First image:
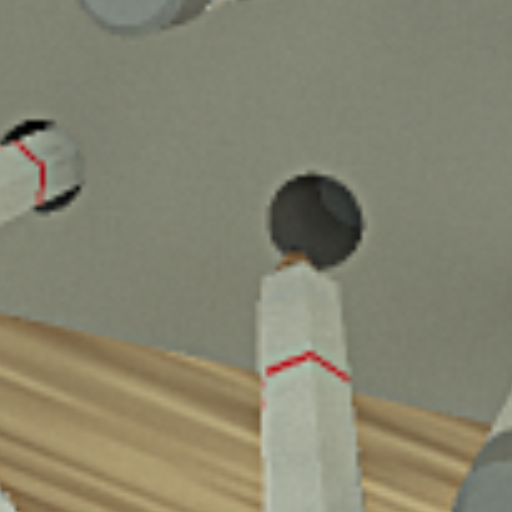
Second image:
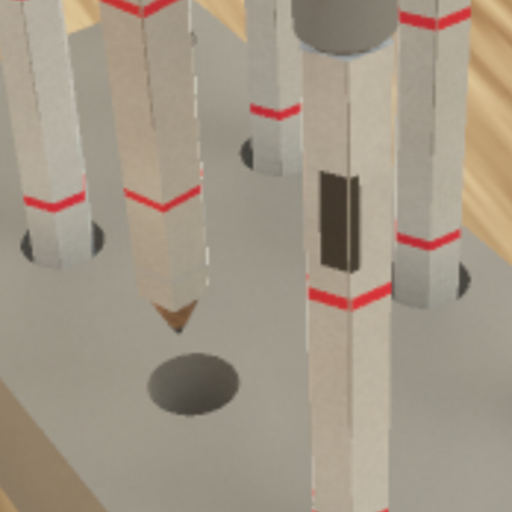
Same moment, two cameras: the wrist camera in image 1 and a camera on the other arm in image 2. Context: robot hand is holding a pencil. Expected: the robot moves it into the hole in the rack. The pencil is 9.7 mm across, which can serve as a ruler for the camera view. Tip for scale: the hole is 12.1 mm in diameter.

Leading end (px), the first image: [294, 251]
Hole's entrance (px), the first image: [315, 222]
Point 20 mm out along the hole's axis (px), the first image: [271, 257]
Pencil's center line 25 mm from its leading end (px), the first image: [301, 349]
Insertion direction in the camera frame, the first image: [0.30, -0.20, 0.93]
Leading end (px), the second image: [178, 330]
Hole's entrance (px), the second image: [193, 384]
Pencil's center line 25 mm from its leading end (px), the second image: [167, 223]
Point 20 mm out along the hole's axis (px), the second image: [182, 263]
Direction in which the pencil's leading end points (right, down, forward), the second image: [0.06, 0.38, 0.92]
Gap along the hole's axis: 10.1 mm
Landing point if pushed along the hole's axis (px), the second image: [184, 389]
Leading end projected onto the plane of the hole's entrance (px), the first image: [315, 234]
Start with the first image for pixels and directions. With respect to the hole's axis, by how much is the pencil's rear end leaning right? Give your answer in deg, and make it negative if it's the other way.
16
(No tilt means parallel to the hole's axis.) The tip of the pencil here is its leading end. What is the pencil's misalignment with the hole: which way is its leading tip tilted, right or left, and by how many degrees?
Left, 16 degrees
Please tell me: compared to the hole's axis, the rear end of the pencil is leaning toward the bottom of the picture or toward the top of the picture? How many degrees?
Down, 11°
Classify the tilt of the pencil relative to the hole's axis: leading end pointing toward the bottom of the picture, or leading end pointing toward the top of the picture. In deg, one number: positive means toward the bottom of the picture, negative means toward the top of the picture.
-11
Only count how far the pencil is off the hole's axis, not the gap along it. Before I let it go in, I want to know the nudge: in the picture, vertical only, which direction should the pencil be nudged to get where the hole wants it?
Up
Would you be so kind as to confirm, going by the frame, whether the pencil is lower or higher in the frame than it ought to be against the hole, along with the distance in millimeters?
Lower, 1.5 mm
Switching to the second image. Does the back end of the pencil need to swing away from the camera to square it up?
Yes
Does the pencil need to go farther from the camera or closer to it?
Farther from the camera, by 0.9 mm.
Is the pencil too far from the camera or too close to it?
Too close to the camera, by 0.9 mm.
